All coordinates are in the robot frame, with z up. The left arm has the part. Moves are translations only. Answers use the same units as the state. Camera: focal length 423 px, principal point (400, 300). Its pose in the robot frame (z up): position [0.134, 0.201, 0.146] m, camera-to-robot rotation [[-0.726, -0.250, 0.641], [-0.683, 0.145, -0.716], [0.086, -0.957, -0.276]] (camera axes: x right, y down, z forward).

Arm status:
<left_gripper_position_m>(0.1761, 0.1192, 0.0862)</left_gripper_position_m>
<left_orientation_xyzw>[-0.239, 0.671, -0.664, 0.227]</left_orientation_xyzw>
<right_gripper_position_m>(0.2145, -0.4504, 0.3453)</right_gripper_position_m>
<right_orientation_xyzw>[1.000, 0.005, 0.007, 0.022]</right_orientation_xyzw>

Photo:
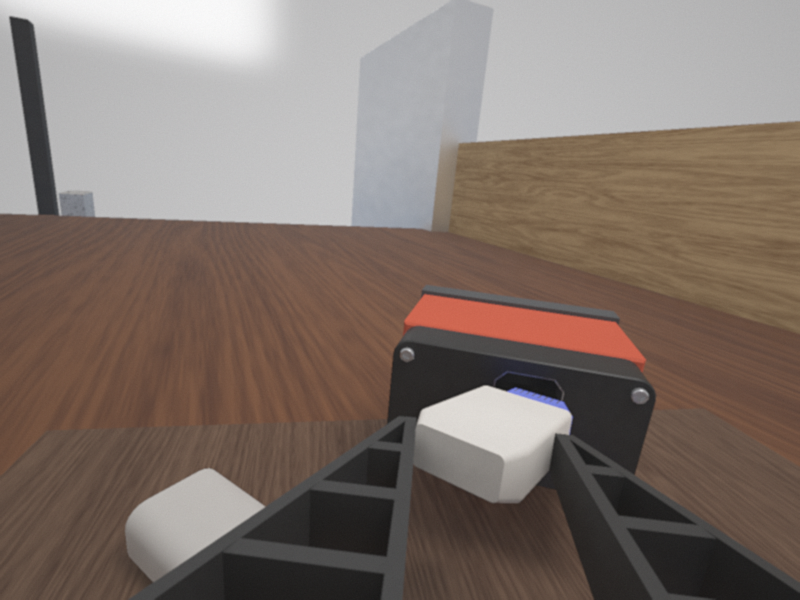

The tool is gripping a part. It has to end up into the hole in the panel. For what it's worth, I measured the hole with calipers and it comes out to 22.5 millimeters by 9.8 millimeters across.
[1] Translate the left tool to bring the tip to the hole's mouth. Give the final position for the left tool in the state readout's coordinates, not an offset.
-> (0.1840, 0.1093, 0.0864)
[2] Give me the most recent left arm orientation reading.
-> [-0.239, 0.671, -0.664, 0.227]
